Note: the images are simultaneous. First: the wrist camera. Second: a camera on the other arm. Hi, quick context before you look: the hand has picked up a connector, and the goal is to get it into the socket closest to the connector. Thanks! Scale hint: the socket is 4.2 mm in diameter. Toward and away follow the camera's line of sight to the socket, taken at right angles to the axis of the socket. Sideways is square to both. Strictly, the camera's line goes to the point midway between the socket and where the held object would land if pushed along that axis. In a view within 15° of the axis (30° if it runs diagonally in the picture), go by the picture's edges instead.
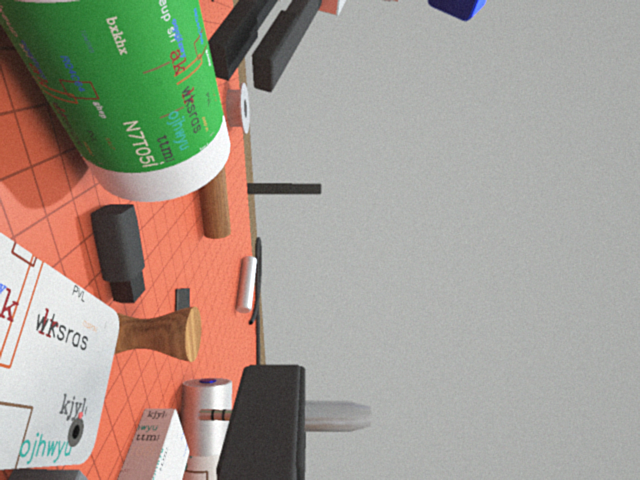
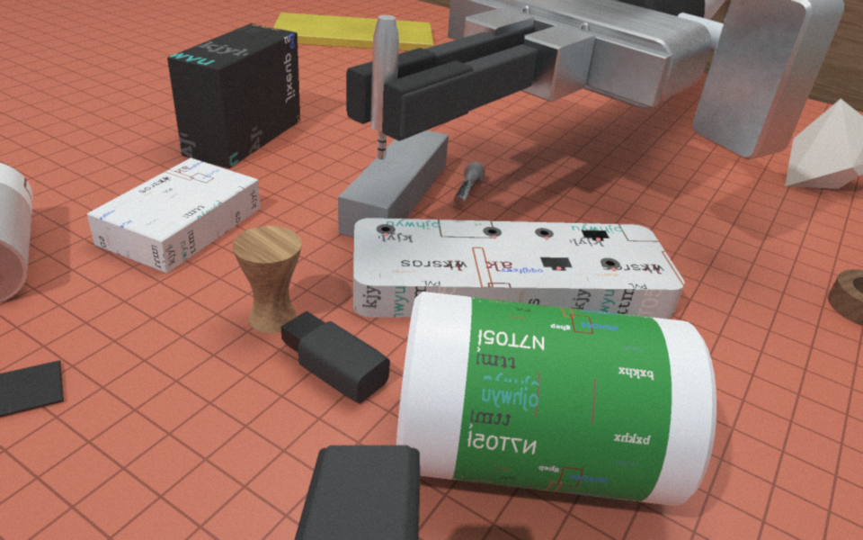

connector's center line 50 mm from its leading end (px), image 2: x=386, y=33
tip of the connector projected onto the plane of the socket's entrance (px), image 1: x=85, y=413
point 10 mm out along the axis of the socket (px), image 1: x=107, y=432
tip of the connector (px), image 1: x=199, y=414
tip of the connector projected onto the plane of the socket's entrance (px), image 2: x=378, y=235
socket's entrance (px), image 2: x=385, y=229
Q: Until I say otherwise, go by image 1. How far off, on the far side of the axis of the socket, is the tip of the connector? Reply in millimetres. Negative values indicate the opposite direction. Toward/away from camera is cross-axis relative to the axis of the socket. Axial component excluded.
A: 3.6
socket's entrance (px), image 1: x=75, y=431
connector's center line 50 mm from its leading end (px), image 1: x=352, y=416
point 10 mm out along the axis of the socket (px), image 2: x=386, y=209
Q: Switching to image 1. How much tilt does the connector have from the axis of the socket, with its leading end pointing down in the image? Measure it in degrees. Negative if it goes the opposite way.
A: 0.0
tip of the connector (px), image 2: x=381, y=158
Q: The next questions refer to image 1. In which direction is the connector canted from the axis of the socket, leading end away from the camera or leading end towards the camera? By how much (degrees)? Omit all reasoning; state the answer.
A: 0.0°
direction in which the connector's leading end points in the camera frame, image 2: [-0.08, 0.81, 0.58]
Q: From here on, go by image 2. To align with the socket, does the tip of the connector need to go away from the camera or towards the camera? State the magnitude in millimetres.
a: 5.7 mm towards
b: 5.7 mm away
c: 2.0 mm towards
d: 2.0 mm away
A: b
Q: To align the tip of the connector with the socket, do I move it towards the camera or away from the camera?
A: away
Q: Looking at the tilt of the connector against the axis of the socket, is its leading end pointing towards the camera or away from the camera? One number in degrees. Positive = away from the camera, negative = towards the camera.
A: 0.0
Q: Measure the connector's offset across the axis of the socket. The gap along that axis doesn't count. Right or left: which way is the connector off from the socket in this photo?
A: It's off to the left.
